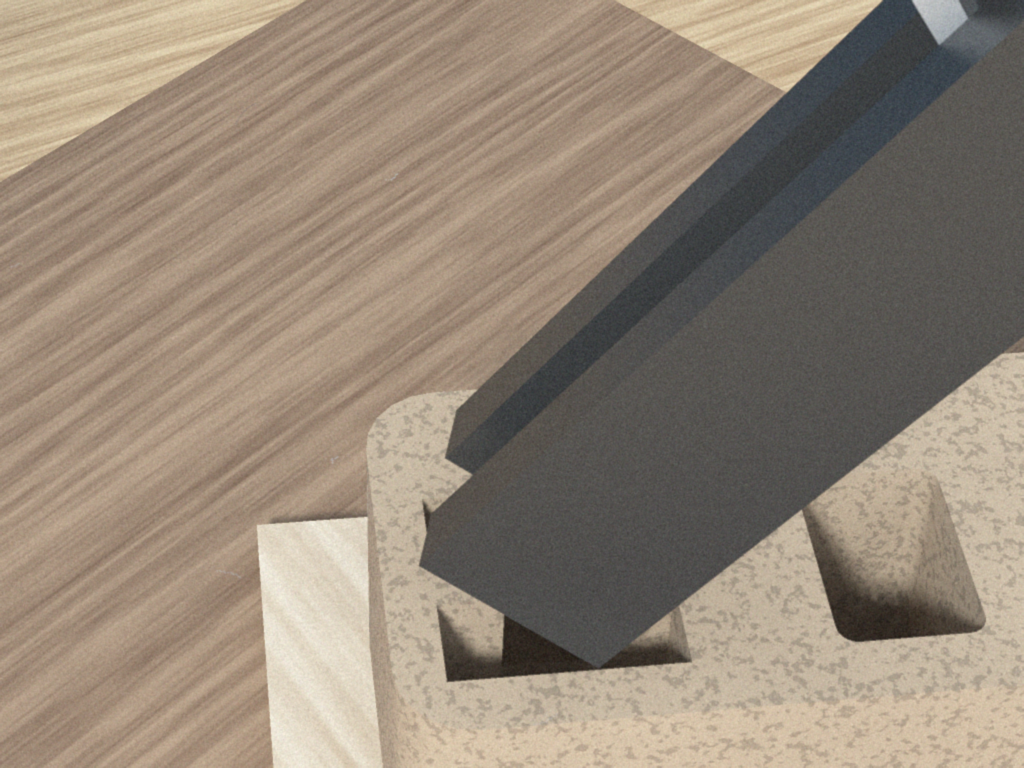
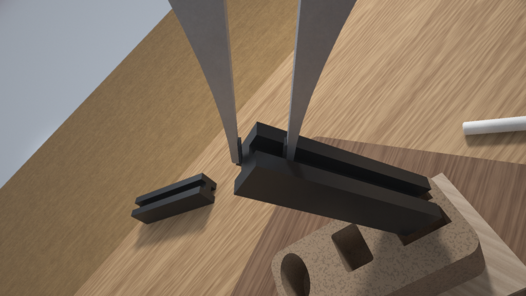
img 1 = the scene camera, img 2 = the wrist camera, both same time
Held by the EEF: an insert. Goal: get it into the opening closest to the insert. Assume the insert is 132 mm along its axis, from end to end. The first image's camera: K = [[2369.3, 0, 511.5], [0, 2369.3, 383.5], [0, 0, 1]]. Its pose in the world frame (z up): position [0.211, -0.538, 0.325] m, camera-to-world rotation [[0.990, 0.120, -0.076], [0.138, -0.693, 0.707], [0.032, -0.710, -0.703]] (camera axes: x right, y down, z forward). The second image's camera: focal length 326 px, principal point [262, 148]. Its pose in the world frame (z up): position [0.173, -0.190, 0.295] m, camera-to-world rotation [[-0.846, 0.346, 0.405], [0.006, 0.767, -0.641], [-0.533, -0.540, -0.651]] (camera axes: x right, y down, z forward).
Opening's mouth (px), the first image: [553, 578]
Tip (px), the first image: [526, 536]
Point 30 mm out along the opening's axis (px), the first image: [562, 439]
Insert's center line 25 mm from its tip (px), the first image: [625, 450]
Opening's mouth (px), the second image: [413, 213]
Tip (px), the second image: [416, 206]
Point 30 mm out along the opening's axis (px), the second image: [402, 195]
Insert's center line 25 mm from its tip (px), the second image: [389, 199]
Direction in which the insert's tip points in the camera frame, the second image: [0.91, 0.27, 0.33]
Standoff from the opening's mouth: 0.87 cm
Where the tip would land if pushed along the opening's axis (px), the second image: [419, 211]
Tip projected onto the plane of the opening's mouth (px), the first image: [523, 575]
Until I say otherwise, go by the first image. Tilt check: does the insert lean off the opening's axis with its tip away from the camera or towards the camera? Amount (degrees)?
3° away
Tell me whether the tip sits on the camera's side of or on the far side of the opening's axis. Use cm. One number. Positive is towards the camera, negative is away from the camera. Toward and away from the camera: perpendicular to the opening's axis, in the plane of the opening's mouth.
-0.02
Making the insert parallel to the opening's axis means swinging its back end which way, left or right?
Left
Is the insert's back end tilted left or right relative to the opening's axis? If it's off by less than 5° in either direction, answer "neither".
Right
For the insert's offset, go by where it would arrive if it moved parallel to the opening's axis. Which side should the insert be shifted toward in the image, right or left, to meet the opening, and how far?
Right, 4.4 mm
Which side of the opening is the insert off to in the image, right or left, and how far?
Left, 4.4 mm
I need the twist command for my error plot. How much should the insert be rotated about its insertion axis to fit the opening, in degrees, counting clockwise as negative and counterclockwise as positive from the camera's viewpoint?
16°
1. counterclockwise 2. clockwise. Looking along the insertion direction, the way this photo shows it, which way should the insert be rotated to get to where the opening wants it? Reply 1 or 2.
1
